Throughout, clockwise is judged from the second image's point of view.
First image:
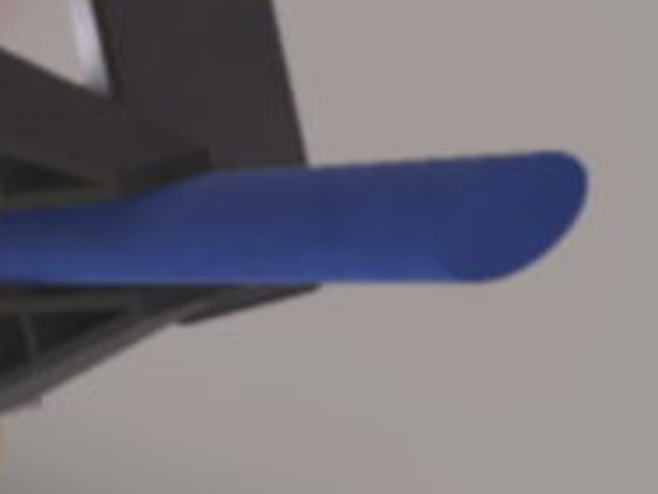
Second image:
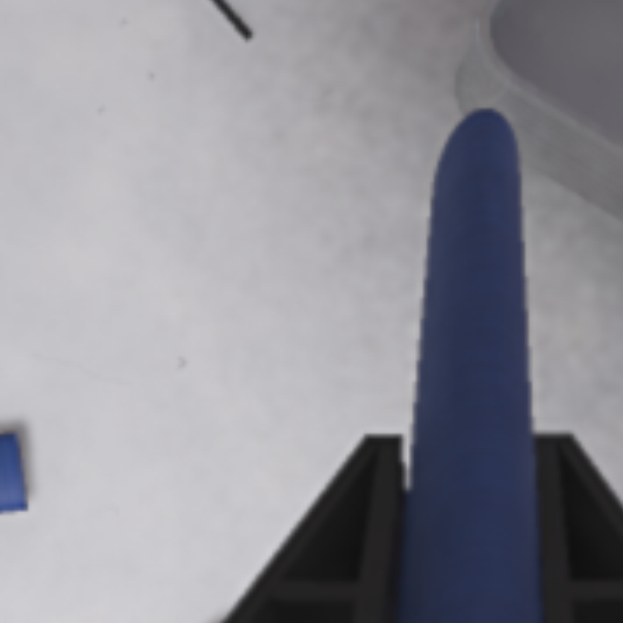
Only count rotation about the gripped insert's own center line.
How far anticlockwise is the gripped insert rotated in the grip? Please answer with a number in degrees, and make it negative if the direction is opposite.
-9
